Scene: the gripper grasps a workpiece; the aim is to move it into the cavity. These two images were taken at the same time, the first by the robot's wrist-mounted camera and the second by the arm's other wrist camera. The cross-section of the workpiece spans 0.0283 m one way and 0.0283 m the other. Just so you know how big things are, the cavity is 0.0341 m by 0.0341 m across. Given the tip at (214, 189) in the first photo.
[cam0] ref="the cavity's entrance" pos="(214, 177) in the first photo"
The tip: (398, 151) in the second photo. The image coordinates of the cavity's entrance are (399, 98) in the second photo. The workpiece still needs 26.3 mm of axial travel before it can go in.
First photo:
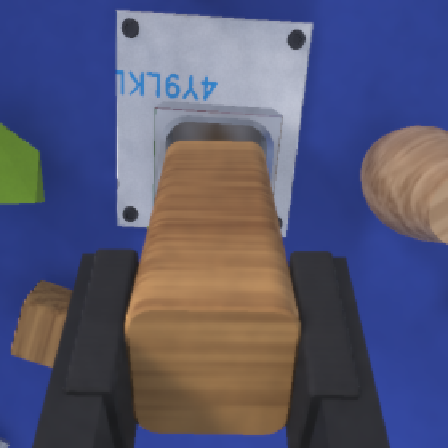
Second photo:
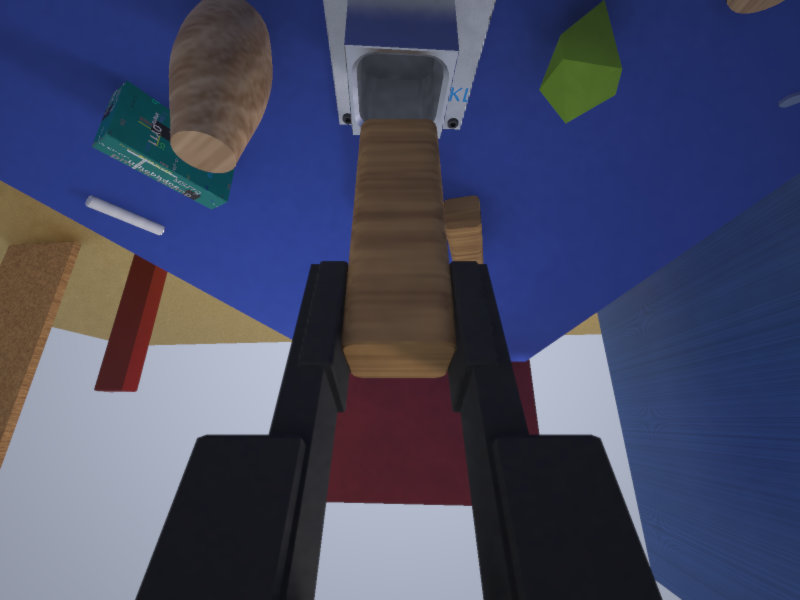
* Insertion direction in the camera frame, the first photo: [0.02, -0.44, 0.90]
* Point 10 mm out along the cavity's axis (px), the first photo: (214, 183)
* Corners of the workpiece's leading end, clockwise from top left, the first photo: (167, 142), (263, 143), (257, 231), (170, 230)
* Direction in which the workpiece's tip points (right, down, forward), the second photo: [0.00, -0.86, 0.51]
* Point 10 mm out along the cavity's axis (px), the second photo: (399, 117)

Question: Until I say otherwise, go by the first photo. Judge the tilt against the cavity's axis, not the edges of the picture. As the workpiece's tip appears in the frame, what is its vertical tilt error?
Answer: Tip tilted up

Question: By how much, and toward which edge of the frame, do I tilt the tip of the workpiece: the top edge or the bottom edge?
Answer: 10° toward the bottom edge
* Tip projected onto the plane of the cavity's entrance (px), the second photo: (398, 101)

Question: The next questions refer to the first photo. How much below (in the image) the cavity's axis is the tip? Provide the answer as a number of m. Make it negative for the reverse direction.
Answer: -0.0013

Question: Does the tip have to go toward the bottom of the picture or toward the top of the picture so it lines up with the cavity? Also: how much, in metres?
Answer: Down, 0.0013 m
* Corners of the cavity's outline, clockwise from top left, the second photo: (355, 56), (447, 61), (433, 132), (359, 129)
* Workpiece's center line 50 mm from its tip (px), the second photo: (398, 254)
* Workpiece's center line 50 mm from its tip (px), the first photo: (213, 273)

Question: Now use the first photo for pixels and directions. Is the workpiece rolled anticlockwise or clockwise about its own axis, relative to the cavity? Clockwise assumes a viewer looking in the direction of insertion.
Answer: Anticlockwise

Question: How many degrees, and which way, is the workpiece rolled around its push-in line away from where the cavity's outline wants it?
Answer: 3° counterclockwise.
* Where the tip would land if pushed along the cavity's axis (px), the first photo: (214, 173)
